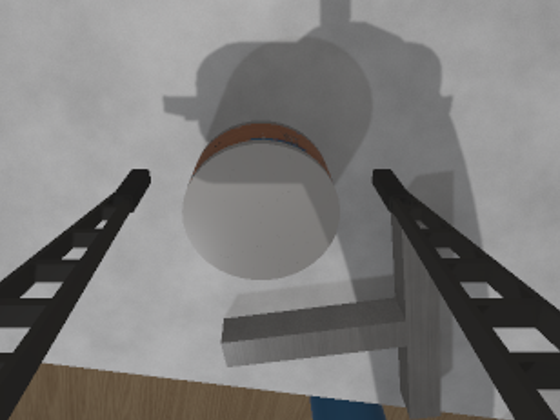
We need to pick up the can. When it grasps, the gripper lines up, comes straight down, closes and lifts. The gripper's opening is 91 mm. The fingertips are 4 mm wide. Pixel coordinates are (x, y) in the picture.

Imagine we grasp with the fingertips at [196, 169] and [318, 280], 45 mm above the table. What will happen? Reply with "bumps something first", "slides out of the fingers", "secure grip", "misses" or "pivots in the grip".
misses
